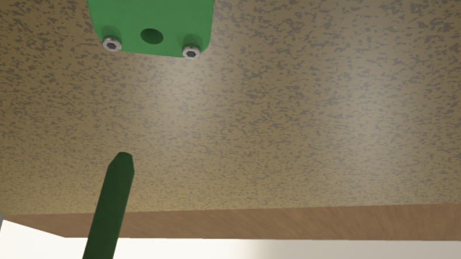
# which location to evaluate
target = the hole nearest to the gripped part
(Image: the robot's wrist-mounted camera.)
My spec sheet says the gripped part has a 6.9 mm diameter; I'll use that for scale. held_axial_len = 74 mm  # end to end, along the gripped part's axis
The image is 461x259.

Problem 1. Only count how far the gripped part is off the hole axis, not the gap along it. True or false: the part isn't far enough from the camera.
True

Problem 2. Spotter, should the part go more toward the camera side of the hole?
No

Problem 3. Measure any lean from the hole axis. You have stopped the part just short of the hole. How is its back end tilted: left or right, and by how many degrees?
Left, 3.7°

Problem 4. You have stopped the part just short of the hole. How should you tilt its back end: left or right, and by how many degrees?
Right, 3.7°

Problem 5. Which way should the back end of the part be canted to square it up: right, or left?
It should be canted right.

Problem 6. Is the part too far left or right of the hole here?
left

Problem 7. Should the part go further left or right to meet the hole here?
right
